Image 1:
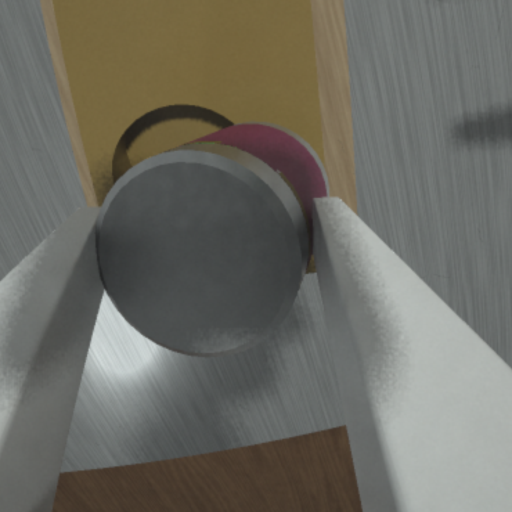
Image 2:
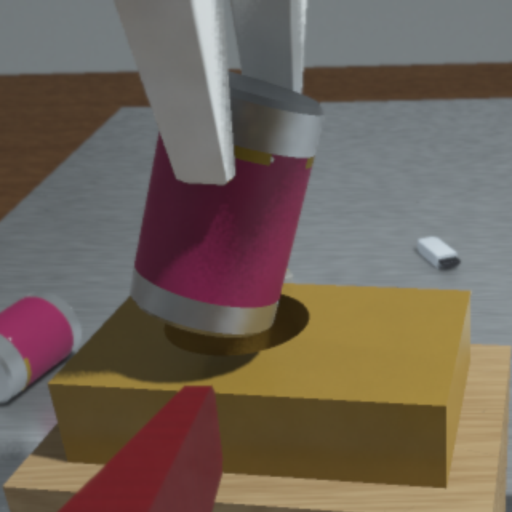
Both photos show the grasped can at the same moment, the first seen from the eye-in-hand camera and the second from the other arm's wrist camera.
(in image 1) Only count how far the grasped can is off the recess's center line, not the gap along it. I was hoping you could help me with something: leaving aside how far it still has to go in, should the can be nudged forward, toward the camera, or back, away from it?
back
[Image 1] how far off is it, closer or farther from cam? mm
closer, 2.9 mm
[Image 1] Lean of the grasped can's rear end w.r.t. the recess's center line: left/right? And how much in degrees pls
14° left
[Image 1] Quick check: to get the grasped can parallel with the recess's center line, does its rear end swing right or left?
Right
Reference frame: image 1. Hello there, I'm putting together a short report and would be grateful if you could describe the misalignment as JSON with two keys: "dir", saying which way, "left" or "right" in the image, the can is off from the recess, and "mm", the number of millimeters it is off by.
{"dir": "right", "mm": 23.9}
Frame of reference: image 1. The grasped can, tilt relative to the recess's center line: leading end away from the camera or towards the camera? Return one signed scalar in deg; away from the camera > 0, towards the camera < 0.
14
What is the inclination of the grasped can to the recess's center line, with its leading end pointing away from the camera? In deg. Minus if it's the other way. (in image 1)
14
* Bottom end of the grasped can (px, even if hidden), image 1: (258, 192)
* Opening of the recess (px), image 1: (184, 174)
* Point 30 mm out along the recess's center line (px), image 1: (175, 219)
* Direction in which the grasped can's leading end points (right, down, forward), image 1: [0.14, -0.16, 0.98]
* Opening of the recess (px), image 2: (237, 321)
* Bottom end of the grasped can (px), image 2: (201, 310)
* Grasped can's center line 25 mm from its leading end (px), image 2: (218, 233)
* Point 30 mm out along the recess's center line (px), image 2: (226, 237)
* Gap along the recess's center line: 15.5 mm
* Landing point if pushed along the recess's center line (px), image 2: (208, 354)
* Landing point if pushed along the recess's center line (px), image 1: (257, 171)
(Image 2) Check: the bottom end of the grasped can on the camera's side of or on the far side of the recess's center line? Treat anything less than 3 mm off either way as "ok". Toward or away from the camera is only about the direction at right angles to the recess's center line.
Camera's side
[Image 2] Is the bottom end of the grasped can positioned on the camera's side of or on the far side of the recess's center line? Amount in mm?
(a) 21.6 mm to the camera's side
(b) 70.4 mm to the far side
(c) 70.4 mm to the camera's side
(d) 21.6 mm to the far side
a
